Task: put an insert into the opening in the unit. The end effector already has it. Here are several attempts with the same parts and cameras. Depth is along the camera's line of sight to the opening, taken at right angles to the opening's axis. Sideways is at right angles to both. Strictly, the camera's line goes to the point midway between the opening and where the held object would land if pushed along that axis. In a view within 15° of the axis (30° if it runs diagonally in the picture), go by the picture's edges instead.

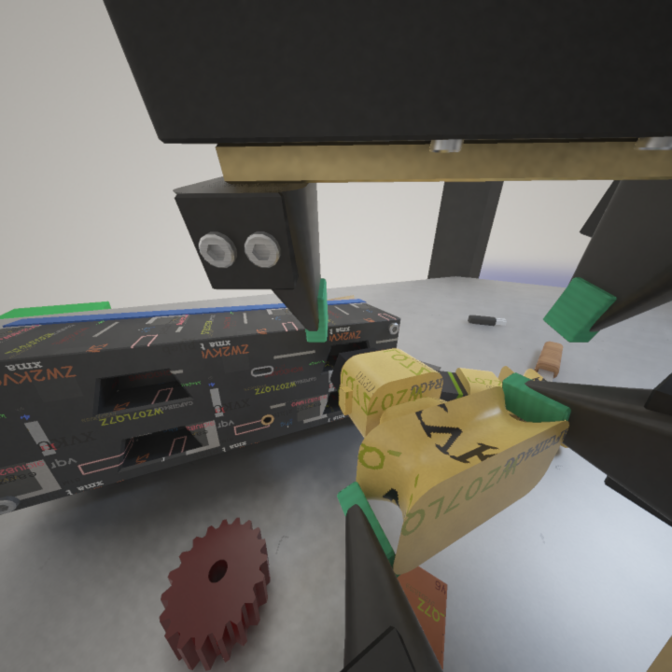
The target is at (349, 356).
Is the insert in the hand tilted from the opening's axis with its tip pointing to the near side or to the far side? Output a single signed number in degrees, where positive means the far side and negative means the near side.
0
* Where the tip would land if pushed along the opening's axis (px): (349, 356)
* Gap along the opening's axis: 7.2 mm

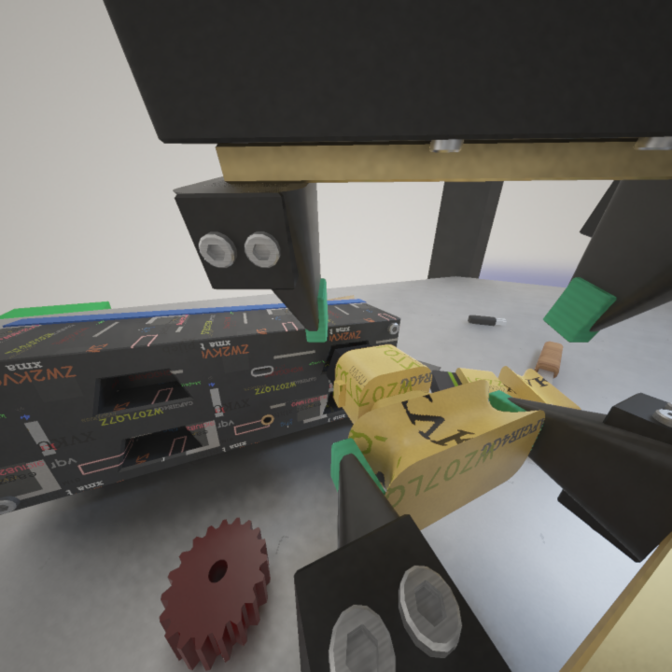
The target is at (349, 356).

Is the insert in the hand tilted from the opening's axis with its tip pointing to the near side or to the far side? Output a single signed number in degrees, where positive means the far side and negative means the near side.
0
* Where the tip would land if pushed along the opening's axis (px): (349, 356)
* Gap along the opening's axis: 1.8 mm

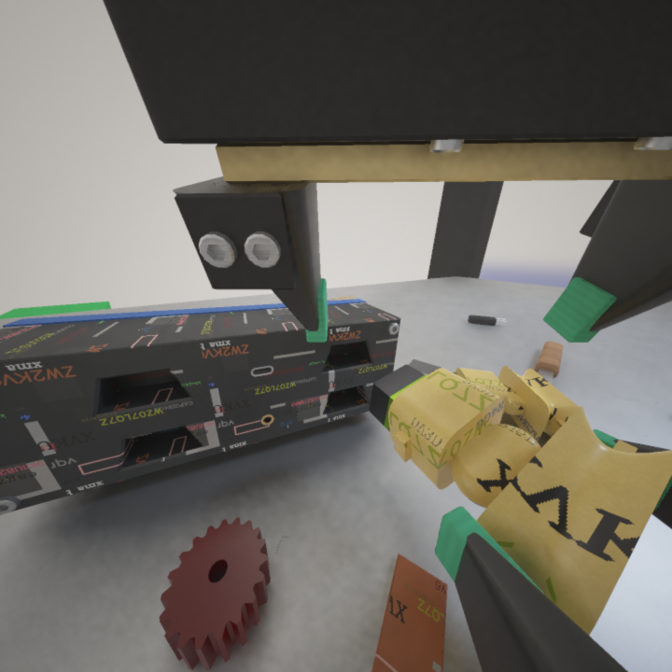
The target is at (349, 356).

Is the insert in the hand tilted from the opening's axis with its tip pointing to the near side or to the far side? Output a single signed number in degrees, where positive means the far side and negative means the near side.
-4
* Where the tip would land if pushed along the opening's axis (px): (365, 361)
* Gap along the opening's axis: 24.9 mm
